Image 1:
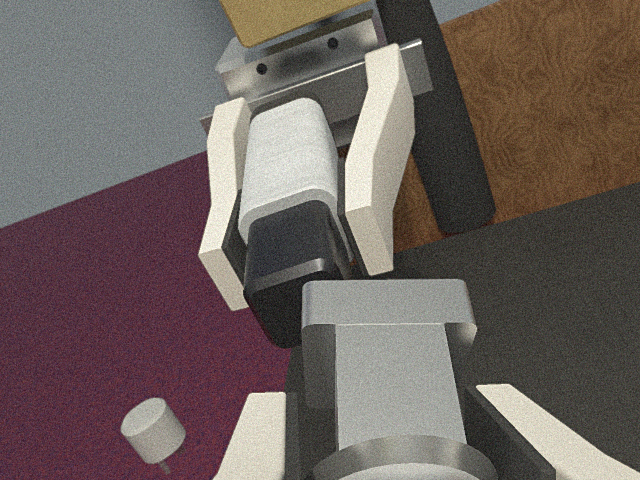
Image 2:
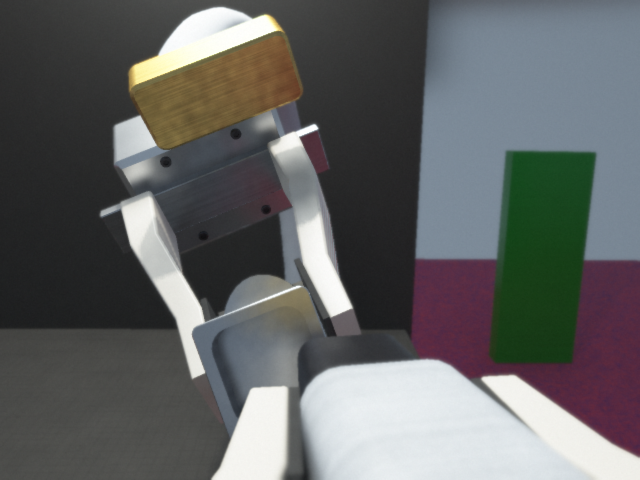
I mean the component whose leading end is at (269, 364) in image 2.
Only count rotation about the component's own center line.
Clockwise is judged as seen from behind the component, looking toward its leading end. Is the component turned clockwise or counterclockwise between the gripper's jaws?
counterclockwise
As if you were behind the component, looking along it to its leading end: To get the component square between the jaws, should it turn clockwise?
yes
